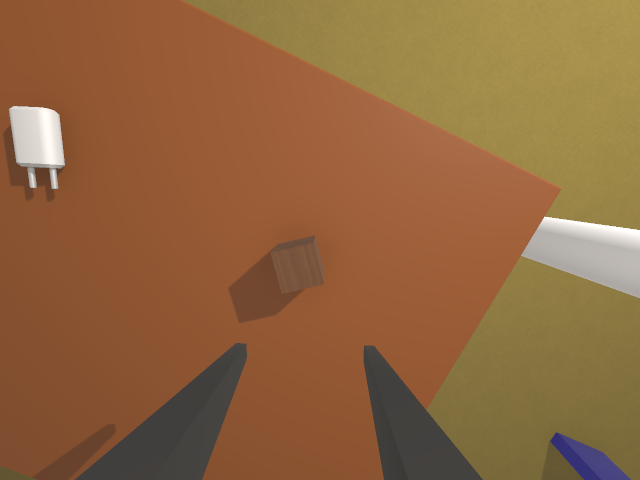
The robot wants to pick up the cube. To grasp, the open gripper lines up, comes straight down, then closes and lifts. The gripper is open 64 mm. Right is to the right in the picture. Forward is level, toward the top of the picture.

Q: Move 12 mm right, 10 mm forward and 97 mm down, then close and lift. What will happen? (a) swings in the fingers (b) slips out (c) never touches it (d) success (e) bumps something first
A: e

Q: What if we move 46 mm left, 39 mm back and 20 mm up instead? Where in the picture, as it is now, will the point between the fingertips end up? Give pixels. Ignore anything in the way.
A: [212, 442]

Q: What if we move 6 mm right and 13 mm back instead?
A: [316, 372]

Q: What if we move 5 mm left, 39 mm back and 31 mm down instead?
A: [302, 378]

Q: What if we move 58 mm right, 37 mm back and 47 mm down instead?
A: [389, 361]

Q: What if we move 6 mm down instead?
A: [305, 345]

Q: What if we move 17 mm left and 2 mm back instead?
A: [274, 354]

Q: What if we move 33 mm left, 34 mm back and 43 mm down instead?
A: [263, 360]

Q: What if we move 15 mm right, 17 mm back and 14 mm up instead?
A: [332, 397]
